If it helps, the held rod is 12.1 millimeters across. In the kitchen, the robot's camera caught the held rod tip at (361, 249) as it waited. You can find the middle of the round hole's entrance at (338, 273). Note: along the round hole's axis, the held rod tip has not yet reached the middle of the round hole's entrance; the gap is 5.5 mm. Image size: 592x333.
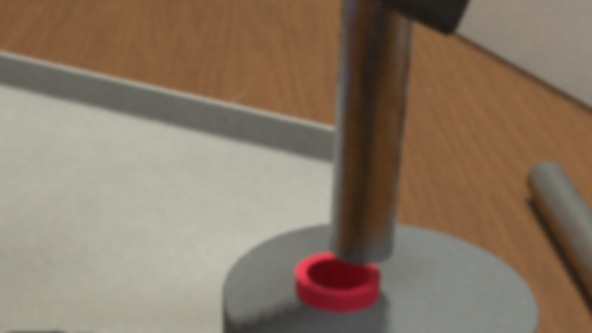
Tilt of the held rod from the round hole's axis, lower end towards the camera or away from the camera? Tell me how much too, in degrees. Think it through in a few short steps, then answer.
If it were straight, the held rod would be seen about 62° from end-on
It's seen about 63° from end-on
Its tail end leans 63 - 62 = 1° away from the camera, so its lower end points towards the camera
Final answer: Towards, 1°

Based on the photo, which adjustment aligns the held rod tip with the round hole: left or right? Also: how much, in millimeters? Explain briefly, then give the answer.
Lower end at (361, 249), round hole at (338, 273)
Gap along the axis ≈ 5.5 mm
Pushed straight in, it lands at (358, 274)
Its miss has a component of 20.4 px right
Scale that way ≈ 5.29 px/mm
Offset = 20.4 / 5.29 = 3.9 mm
Final answer: Left, 3.9 mm

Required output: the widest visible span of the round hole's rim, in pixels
66 px

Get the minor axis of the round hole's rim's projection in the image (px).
32 px

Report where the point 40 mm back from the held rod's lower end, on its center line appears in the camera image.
(376, 30)

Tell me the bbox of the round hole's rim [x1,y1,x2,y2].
[305, 257, 371, 290]

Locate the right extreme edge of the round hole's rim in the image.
(371, 276)

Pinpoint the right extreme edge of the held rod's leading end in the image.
(393, 251)

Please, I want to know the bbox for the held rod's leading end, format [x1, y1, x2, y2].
[328, 234, 393, 264]

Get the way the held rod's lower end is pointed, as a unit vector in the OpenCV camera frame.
[-0.07, 0.82, 0.56]

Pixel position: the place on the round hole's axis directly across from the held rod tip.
(340, 247)

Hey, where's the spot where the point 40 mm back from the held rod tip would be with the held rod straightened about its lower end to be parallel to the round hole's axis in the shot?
(378, 31)
